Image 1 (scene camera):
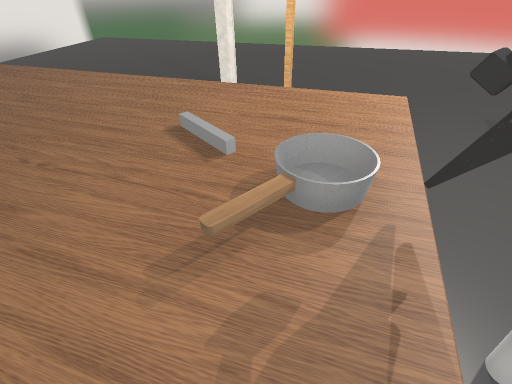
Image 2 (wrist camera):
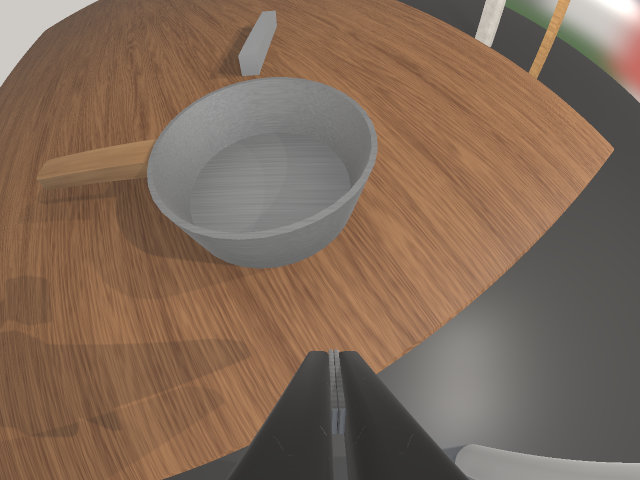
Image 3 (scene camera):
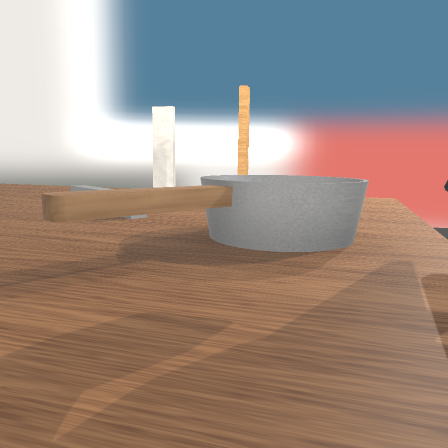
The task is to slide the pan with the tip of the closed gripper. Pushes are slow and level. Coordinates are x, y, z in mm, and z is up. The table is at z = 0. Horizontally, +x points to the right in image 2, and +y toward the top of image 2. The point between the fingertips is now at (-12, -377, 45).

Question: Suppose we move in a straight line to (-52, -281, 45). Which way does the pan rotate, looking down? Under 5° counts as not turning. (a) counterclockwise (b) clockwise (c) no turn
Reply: c

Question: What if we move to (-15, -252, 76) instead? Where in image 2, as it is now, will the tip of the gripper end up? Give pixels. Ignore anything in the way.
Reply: (322, 90)

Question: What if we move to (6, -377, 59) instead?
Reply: (386, 353)

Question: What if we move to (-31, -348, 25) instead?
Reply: (289, 303)

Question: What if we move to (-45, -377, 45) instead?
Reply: (248, 357)

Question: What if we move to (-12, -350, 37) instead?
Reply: (331, 300)

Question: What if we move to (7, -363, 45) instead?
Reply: (379, 323)
